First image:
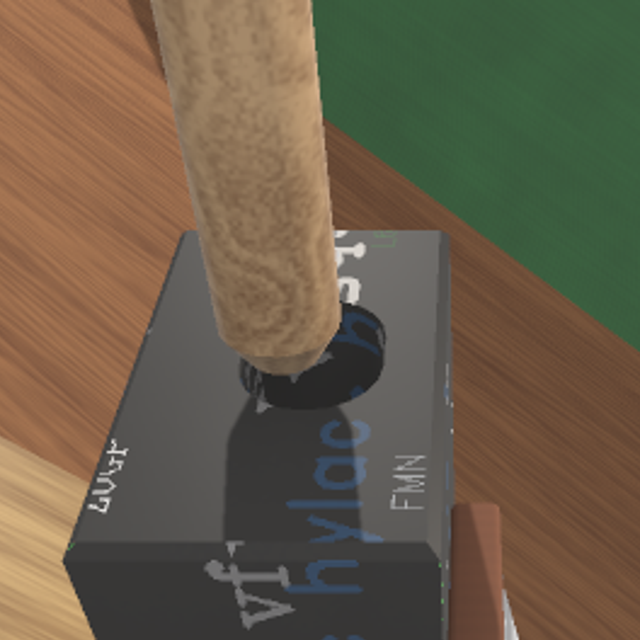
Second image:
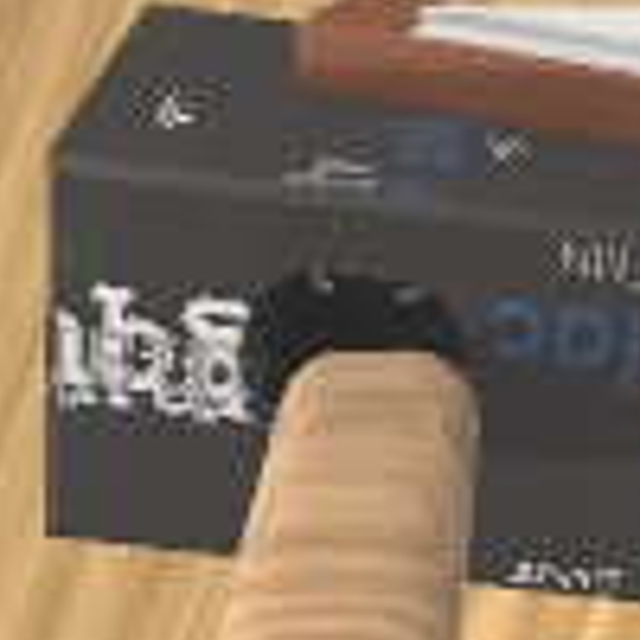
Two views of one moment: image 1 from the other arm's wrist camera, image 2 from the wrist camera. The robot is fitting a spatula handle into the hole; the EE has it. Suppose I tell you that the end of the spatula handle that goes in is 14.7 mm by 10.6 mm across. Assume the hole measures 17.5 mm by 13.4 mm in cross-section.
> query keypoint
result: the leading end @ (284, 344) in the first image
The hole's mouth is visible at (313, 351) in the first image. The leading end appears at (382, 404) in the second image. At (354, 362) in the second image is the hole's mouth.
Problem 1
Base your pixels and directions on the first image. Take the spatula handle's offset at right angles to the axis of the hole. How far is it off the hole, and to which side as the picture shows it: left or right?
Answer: 3 mm to the left
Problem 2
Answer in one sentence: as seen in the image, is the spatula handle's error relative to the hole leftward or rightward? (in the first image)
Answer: Its error is leftward.
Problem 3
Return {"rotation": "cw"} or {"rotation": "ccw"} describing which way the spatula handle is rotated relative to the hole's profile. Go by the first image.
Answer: {"rotation": "ccw"}
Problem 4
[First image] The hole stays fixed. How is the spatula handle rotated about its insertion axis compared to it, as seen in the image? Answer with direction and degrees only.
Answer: counterclockwise 7 degrees
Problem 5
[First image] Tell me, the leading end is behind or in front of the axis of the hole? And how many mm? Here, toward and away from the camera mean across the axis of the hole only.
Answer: 2 mm in front
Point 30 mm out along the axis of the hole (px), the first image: (266, 5)
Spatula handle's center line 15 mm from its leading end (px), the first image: (261, 187)
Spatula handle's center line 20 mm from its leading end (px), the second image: (365, 498)
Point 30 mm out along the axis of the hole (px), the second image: (318, 508)
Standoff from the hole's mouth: 2 mm
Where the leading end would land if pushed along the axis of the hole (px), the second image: (385, 393)
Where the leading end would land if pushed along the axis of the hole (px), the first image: (288, 367)
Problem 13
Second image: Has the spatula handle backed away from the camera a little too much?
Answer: Yes
